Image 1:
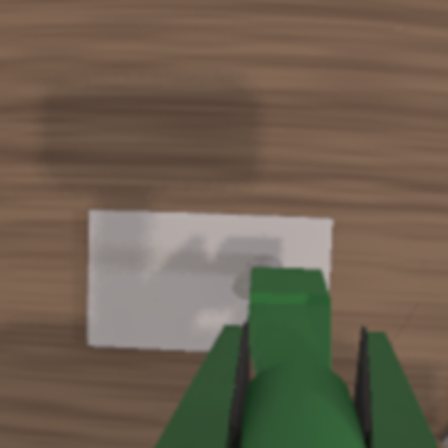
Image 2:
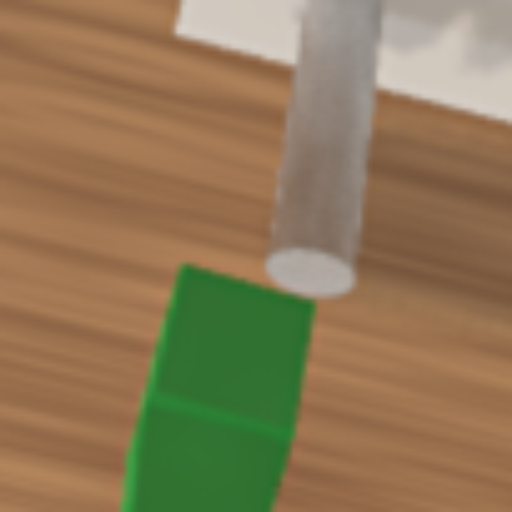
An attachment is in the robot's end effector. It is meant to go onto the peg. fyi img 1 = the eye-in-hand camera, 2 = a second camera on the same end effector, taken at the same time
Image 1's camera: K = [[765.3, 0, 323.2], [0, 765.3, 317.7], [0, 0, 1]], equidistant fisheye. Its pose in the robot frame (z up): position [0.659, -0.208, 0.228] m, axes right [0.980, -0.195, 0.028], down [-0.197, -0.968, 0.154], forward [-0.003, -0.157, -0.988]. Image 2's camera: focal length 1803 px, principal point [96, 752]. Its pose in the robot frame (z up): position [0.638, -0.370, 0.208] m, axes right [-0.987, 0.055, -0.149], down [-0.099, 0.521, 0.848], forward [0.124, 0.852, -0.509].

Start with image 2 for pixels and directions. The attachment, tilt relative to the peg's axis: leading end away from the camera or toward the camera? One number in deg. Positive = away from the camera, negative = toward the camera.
8

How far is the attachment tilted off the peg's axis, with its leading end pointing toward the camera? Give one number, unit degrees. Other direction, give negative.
-8

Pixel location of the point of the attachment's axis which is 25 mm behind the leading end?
[203, 474]

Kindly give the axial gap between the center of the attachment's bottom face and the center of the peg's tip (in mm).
10.2 mm

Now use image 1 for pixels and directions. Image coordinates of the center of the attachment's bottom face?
[285, 293]

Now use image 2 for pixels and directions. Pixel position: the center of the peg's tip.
[310, 273]

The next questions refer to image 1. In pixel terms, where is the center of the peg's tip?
[253, 286]

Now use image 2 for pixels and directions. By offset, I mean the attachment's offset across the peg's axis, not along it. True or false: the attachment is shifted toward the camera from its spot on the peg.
True

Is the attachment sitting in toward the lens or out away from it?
in

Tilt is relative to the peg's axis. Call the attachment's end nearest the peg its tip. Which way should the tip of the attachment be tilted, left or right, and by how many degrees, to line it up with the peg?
Left, 2 degrees

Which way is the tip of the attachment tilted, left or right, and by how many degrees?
Right, 2 degrees

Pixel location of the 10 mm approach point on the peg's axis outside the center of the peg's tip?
[302, 338]

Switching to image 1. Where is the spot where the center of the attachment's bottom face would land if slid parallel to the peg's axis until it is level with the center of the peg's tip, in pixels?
[286, 288]

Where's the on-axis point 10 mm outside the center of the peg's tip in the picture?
[250, 291]

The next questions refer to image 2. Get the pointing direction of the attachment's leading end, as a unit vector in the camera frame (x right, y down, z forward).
[0.17, -0.76, 0.62]

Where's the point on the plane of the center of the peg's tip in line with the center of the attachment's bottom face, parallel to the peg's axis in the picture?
[245, 256]

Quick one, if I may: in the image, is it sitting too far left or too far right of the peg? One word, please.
left

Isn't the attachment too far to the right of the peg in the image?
No

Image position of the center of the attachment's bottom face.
[235, 322]
